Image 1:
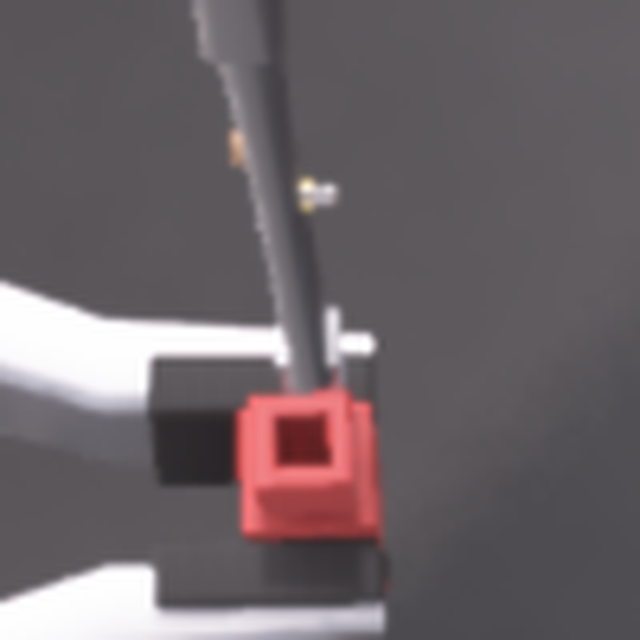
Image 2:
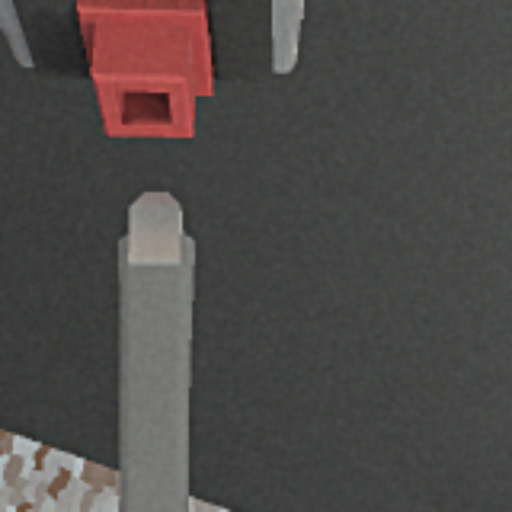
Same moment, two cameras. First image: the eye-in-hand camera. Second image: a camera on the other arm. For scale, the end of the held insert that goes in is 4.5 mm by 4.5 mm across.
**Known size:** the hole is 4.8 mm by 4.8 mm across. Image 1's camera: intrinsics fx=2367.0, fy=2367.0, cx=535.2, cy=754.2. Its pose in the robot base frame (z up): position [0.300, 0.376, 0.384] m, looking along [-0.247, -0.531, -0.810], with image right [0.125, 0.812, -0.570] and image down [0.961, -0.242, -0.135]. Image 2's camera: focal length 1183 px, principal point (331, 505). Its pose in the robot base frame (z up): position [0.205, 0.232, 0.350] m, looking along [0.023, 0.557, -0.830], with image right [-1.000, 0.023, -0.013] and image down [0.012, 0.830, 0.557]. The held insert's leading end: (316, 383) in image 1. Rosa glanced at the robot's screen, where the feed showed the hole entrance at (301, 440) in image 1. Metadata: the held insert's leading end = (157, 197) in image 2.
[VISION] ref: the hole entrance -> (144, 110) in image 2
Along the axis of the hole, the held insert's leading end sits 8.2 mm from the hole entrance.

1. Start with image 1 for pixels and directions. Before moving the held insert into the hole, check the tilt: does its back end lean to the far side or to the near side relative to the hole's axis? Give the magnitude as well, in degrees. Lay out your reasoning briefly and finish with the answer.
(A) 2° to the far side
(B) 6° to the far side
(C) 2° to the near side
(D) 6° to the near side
If it were straight, the held insert would be seen about 24° from end-on
It's seen about 26° from end-on
Its back end leans 26 - 24 = 2° to the far side, so its tip points to the near side
So: A
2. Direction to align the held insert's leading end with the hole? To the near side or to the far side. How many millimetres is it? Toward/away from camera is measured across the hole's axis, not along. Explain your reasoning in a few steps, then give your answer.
Image 1: tip at (316, 383), hole at (301, 440)
Image 2: tip at (157, 197), hole at (144, 110)
Let g be the gap along the axis, d the offset away from image 1's camera, and s the offset to the right in image 1
s ≈ 2.1 mm
In image 1 it looks 4.2 mm out along the axis: 0.38 g + 0.92 d - 0.01 s = 4.2
In image 2 it looks 7.5 mm out along the axis: 0.78 g - 0.18 d + 0.59 s = 7.5
Solving: g = 8.3 mm, d = 1.2 mm
So: near side, 1.2 mm
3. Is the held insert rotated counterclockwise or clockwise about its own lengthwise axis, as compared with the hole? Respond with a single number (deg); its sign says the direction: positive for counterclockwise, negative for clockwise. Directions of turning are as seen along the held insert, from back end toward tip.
-2
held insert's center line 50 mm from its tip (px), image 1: (245, 17)
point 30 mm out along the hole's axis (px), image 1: (267, 279)
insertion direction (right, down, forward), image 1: [-0.01, 0.25, 0.97]
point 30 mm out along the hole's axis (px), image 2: (125, 405)
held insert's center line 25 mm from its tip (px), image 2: (154, 449)
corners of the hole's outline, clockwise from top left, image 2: (114, 92), (167, 93), (172, 127), (121, 126)
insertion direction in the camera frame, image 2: [0.00, -0.94, 0.35]
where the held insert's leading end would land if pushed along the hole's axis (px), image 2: (161, 123)
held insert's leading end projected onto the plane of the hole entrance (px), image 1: (324, 422)
